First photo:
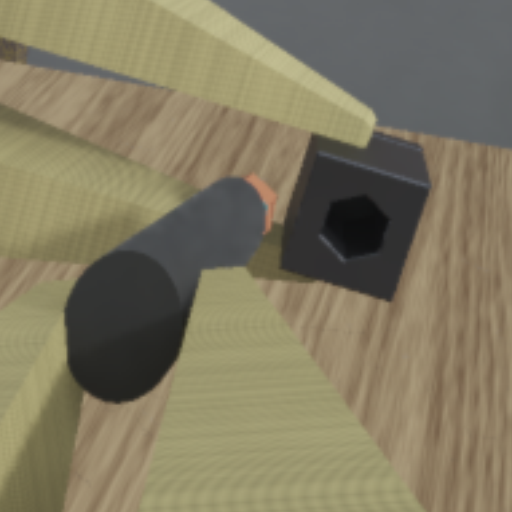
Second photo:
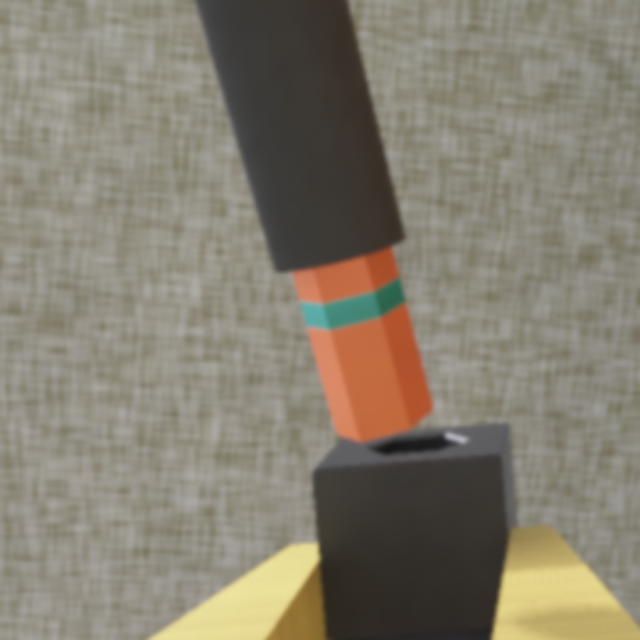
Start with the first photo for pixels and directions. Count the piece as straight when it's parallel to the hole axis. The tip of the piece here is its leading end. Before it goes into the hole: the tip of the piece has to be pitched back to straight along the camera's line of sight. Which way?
Toward the lens

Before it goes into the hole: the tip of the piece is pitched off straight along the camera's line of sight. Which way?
Away from the lens

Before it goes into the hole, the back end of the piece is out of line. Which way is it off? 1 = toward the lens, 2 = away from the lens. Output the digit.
1

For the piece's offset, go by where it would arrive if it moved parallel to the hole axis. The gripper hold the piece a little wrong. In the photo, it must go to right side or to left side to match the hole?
Right side

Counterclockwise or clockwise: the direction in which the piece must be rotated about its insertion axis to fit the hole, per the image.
clockwise

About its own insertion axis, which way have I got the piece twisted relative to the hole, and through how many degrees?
Counterclockwise, through 6 degrees.

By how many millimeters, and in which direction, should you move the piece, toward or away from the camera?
5.3 mm away from the camera

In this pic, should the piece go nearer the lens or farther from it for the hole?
Farther

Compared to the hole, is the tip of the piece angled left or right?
Right.
